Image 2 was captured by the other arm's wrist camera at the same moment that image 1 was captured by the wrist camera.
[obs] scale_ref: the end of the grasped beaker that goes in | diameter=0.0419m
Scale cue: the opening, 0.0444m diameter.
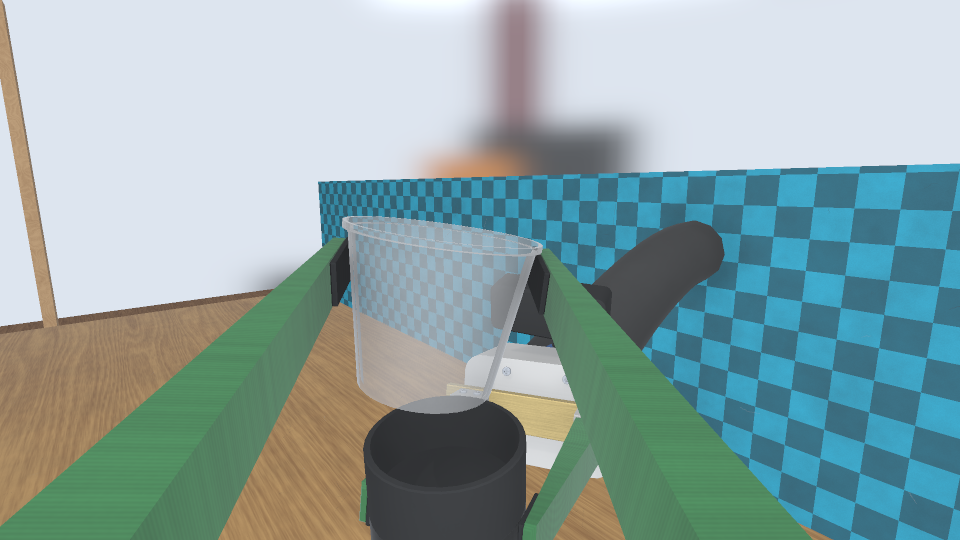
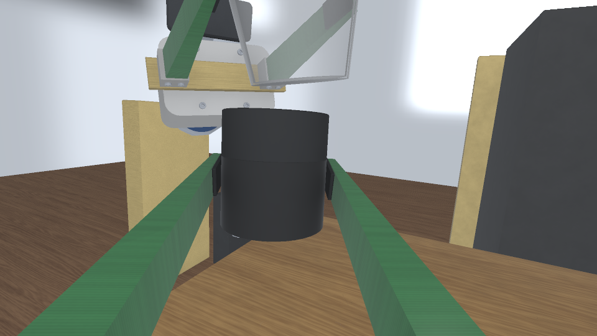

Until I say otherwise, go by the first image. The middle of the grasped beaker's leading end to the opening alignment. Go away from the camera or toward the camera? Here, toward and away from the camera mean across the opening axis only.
Toward
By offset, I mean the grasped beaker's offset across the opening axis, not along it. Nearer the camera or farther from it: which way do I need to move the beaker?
Nearer the camera.
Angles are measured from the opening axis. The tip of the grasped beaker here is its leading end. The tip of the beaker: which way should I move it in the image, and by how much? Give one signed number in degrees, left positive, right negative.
-10°
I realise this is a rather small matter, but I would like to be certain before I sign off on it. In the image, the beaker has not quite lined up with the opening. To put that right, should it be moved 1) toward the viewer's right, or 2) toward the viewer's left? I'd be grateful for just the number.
1
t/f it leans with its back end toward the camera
false
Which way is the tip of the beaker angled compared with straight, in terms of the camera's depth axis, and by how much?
Toward the camera, 3°
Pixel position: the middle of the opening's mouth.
[445, 435]
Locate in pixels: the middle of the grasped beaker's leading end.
[425, 380]
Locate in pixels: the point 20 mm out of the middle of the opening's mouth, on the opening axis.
[442, 374]
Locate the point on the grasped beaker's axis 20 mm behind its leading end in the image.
[433, 320]
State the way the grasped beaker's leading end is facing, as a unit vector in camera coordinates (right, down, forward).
[-0.14, 0.98, 0.15]
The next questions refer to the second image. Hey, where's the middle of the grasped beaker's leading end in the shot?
[299, 82]
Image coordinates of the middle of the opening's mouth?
[276, 112]
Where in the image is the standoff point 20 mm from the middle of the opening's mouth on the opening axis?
[278, 67]
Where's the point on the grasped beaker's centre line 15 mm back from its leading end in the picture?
[297, 45]
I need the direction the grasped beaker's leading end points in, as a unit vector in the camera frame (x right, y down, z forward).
[0.07, 0.97, 0.25]
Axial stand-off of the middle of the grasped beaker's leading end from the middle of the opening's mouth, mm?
13.0 mm
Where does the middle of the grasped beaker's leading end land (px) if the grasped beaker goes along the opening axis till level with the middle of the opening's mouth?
[298, 112]
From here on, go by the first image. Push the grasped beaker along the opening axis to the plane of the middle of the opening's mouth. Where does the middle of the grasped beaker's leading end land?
[427, 418]
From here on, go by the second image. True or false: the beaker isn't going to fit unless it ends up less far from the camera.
False
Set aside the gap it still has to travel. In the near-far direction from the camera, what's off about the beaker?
It's too near the camera.
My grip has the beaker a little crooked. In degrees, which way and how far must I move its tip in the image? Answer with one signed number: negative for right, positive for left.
7°
